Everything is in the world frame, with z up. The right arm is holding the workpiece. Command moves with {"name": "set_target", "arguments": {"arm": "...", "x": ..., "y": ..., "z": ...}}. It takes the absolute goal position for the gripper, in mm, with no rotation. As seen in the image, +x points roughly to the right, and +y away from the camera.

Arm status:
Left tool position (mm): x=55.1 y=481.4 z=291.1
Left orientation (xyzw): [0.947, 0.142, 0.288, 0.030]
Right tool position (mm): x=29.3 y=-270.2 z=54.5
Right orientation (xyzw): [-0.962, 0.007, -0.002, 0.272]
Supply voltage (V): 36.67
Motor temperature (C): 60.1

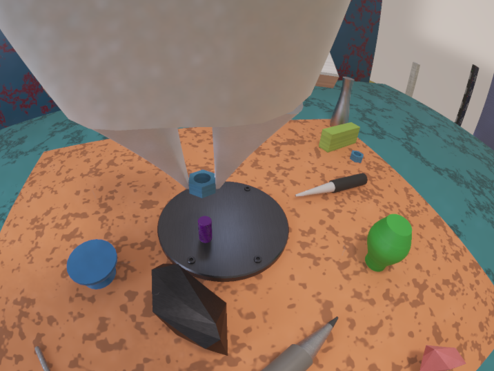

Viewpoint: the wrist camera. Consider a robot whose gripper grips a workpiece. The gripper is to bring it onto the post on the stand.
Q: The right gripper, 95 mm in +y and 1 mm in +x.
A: {"name": "set_target", "arguments": {"arm": "right", "x": 30.3, "y": -175.2, "z": 54.5}}
